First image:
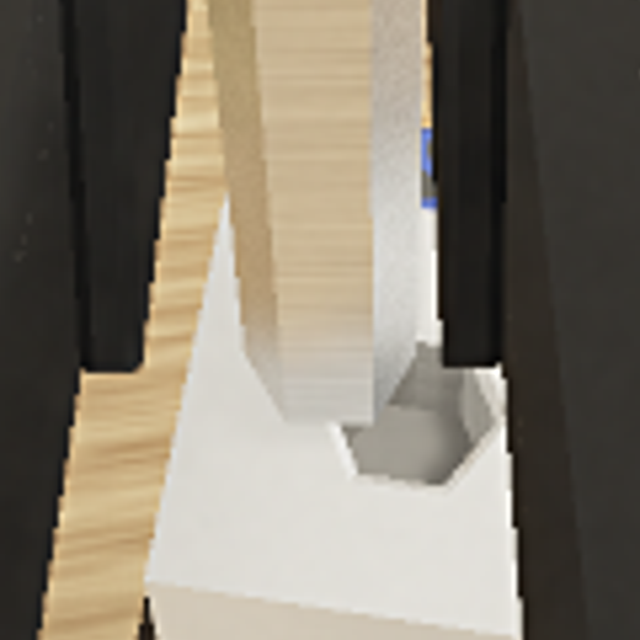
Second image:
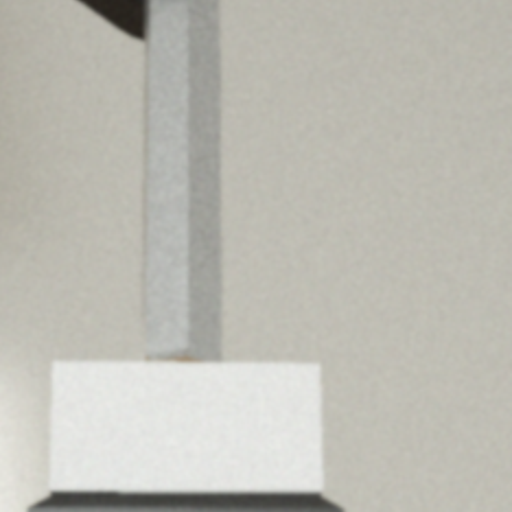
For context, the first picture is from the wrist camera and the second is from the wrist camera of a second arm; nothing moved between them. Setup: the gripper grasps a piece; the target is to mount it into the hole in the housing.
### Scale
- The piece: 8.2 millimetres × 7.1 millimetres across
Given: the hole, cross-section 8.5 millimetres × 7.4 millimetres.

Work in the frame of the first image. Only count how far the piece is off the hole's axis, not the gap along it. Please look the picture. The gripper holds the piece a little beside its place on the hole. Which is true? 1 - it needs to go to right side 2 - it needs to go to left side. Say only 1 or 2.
1
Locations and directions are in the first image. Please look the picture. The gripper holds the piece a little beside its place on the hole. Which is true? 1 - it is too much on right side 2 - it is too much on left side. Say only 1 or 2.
2
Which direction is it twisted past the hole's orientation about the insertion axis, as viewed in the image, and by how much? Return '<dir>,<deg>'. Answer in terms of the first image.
counterclockwise,9
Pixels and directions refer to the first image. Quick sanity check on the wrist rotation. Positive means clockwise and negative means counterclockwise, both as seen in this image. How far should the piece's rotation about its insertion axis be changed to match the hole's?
9°
